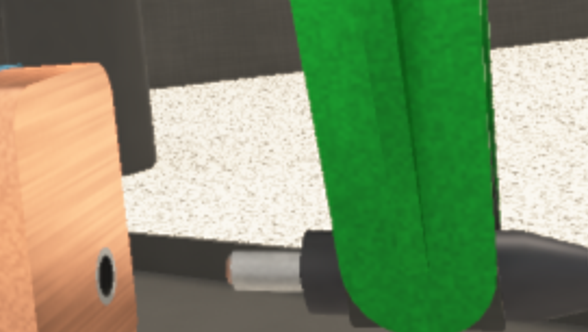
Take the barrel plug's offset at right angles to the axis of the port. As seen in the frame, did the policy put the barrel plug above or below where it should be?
Above
